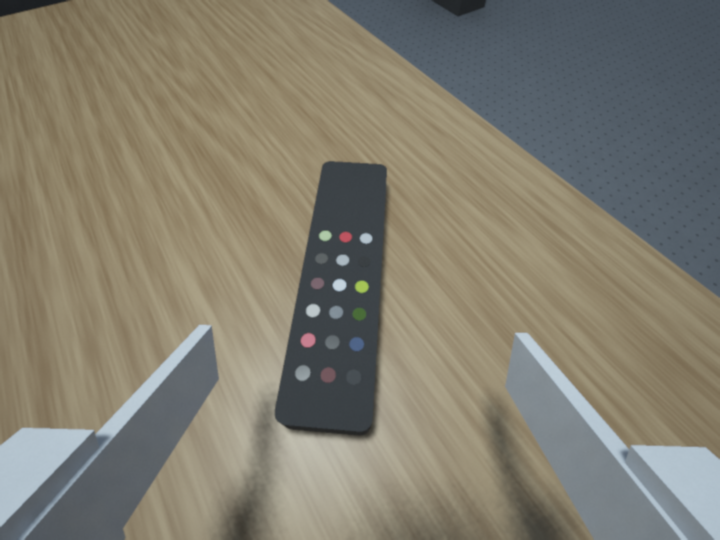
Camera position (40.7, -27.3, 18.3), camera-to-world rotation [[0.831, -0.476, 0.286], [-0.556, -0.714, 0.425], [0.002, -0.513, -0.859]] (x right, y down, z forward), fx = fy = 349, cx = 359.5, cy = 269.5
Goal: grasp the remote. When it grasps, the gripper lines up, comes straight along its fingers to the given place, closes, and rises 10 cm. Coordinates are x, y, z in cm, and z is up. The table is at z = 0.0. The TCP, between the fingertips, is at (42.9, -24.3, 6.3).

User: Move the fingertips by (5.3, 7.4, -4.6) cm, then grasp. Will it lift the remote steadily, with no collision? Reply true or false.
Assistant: true

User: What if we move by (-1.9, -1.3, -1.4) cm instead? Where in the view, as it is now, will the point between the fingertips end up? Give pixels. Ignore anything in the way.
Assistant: (336, 427)
